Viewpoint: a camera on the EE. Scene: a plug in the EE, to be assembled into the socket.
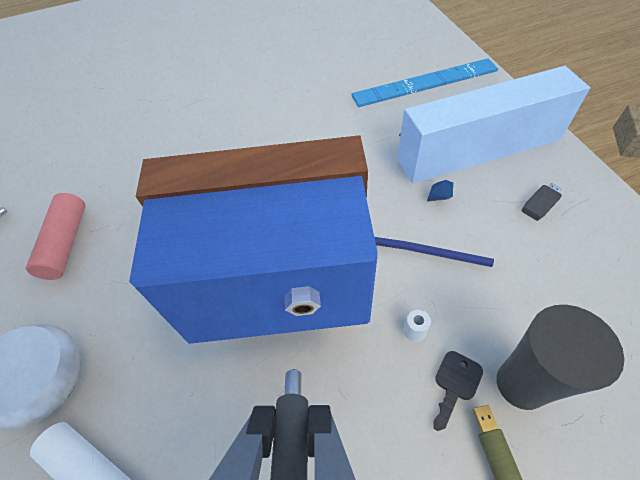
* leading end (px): (293, 372)
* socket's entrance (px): (303, 309)
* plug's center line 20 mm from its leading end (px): (291, 430)
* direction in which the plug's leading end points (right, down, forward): [-0.01, -0.61, 0.80]
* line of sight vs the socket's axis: 66 degrees

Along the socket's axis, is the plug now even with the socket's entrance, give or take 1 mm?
no
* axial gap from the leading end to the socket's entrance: 22 mm
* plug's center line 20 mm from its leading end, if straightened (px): (297, 437)
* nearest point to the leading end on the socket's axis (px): (307, 369)

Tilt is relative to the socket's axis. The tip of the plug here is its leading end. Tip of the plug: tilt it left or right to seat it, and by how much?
Left by 5°

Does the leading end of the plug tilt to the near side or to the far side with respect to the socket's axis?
far side

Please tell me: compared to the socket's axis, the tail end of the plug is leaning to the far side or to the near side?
near side

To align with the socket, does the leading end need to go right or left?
right
